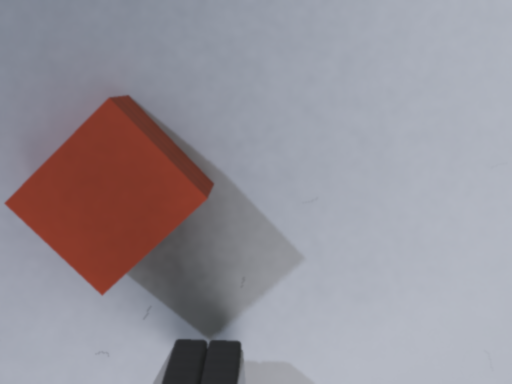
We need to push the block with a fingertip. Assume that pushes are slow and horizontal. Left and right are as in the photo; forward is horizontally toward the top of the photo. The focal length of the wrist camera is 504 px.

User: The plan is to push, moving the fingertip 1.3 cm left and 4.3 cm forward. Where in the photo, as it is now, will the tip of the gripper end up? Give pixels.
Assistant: (136, 158)

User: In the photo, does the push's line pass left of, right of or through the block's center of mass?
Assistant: Right of it

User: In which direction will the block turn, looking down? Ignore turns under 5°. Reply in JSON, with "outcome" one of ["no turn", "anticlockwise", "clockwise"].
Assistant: {"outcome": "anticlockwise"}

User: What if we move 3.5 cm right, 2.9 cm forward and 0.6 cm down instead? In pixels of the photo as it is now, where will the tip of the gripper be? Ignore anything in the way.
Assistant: (370, 220)

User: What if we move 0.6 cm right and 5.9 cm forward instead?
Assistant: (235, 73)
